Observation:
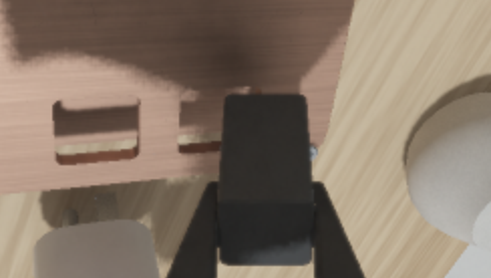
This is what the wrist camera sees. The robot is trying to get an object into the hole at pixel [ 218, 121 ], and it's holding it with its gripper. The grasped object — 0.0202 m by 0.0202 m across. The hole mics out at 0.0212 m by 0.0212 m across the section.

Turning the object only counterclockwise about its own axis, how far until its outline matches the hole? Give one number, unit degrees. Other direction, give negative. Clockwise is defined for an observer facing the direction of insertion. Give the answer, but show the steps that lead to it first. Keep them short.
Across its tip, its midline runs from (227, 125) to (304, 125)
Matched to the hole, that would run from (227, 121) to (303, 128)
So it's rolled about 7° counterclockwise
=> -7
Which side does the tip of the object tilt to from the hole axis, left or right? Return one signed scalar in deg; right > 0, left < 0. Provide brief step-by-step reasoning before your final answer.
Tip at (265, 125)
30 mm back along its center line: (265, 212)
If it were straight, that would be at (301, 210)
The difference has a component of 33.9 px left
At about 4.55 px/mm, that's 33.9 / 4.55 = 7.5 mm
Its tail end leans asin(7.5 / 30) = 14° that way, so its tip points right
=> 14
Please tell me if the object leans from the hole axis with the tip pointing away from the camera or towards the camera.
away
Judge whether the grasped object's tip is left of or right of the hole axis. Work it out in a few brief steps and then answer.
Tip at (265, 125), hole at (218, 121)
Gap along the axis ≈ 10.7 mm
Pushed straight in, it lands at (254, 99)
Its miss has a component of 41.3 px right
Scale that way ≈ 3.83 px/mm
Offset = 41.3 / 3.83 = 10.8 mm
=> right
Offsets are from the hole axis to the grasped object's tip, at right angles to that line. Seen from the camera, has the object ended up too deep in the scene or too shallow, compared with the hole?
Too shallow
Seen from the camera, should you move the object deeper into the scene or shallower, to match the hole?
Deeper
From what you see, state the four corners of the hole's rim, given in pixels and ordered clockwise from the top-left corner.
(180, 91), (262, 85), (253, 148), (177, 155)
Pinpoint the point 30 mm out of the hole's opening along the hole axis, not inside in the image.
(246, 201)
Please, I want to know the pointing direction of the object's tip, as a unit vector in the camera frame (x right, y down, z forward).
[0.00, -0.61, 0.79]
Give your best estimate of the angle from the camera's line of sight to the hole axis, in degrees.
41°
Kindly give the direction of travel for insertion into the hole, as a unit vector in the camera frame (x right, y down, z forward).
[-0.26, -0.60, 0.75]
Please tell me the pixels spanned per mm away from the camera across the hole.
2.9
